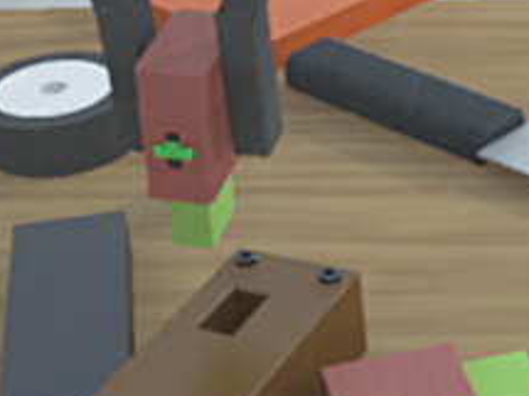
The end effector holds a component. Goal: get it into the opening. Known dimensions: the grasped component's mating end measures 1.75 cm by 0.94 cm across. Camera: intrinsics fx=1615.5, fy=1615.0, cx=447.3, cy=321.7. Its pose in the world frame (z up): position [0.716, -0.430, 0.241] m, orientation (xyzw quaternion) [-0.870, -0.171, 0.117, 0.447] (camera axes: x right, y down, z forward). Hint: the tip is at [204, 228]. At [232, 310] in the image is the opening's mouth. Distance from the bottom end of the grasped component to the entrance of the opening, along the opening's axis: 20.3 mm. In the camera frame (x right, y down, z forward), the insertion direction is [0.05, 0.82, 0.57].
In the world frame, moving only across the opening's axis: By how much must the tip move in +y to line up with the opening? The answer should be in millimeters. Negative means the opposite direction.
-2

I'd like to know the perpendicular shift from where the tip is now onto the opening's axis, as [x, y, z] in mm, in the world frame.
[6.1, -2.4, 0.0]

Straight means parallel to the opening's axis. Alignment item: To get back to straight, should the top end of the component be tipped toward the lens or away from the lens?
The top end should be tipped 2° away from the lens.

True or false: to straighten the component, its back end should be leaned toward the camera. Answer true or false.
false

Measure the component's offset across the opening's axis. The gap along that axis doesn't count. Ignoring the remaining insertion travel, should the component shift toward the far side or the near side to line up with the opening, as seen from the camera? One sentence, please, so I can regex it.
It should shift toward the near side.

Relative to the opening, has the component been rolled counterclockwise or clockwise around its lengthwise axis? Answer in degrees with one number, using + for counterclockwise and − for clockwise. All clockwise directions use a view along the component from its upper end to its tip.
+14

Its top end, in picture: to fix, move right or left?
left

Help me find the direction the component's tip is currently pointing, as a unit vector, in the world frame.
[-0.08, -0.01, -1.00]

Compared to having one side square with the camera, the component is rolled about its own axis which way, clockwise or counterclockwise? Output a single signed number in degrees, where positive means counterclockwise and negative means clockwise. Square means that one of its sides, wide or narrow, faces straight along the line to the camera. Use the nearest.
-19

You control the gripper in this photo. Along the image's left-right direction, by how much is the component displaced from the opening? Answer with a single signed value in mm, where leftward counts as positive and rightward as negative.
+4 mm

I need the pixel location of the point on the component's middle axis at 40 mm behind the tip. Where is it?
[192, 76]

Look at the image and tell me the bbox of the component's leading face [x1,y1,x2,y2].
[175, 208, 232, 250]

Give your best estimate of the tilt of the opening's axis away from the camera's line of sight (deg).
56°

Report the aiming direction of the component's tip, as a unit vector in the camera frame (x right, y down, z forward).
[-0.03, 0.80, 0.60]

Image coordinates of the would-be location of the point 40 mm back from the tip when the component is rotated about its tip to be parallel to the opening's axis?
[179, 74]

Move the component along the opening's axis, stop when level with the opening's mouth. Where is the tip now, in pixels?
[215, 300]
